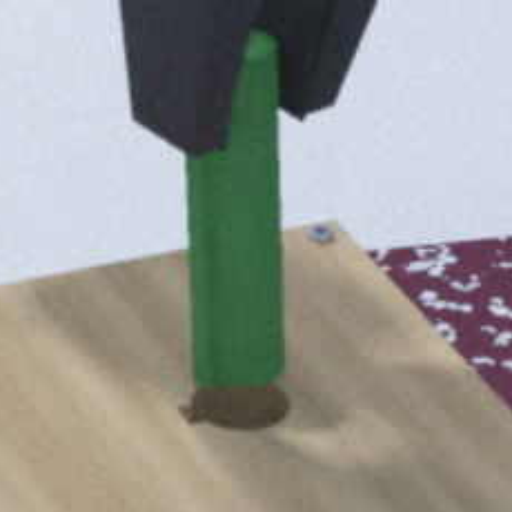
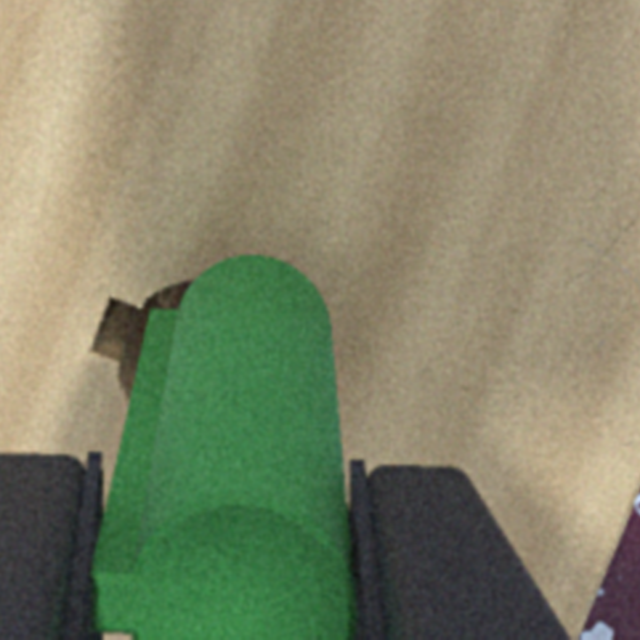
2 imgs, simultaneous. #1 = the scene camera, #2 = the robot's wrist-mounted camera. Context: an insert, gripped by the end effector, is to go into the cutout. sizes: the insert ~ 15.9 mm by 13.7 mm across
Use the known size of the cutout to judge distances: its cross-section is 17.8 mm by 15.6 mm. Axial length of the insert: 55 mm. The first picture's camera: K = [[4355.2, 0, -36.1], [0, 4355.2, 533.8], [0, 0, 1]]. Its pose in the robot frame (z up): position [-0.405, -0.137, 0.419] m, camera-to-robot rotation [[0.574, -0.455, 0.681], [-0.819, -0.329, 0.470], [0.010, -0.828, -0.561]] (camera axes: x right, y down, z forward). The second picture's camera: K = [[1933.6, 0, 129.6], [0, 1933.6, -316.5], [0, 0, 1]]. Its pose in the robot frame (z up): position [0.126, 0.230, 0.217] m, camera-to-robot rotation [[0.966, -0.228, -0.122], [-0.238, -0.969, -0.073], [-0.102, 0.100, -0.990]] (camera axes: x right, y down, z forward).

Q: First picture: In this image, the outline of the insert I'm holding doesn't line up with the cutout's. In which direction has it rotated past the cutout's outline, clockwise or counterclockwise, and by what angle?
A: Counterclockwise, 20°.
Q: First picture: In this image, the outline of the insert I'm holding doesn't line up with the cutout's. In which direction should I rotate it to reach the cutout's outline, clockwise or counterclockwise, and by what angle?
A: Clockwise, 20°.
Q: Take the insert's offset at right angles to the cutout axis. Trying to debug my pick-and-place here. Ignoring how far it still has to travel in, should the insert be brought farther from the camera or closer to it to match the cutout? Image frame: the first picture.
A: Closer
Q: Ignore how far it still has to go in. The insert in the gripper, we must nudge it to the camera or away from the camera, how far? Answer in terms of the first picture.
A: To the camera, 6 mm.
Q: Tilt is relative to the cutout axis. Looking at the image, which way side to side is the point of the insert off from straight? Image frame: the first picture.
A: Right
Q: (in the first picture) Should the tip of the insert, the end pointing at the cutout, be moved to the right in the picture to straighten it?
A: No
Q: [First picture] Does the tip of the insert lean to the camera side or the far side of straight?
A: It leans to the camera side, by 6°.
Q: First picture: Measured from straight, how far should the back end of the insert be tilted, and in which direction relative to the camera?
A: 6°, toward the camera
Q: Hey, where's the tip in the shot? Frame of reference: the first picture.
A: [242, 370]
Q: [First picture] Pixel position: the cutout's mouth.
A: [241, 403]
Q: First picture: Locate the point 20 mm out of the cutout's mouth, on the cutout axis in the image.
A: [246, 294]
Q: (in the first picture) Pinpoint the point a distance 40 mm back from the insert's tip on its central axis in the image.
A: [234, 136]
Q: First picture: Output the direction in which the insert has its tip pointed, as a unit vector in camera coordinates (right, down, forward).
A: [0.06, 0.89, 0.46]
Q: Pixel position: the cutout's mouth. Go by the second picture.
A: [205, 365]
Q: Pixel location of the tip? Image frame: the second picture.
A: [253, 331]
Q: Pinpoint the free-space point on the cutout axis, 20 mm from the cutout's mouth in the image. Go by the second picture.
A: [189, 479]
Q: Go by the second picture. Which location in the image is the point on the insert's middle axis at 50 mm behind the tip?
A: [242, 575]
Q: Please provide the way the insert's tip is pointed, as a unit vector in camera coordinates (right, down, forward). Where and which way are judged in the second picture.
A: [0.08, 0.03, 1.00]
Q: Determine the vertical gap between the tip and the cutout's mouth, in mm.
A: 2 mm
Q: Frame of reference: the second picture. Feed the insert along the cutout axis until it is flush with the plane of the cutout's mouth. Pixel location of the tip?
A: [254, 320]
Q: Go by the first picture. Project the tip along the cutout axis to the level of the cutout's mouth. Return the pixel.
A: [241, 382]
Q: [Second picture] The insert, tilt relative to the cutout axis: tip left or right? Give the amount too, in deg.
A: left, 1 degree
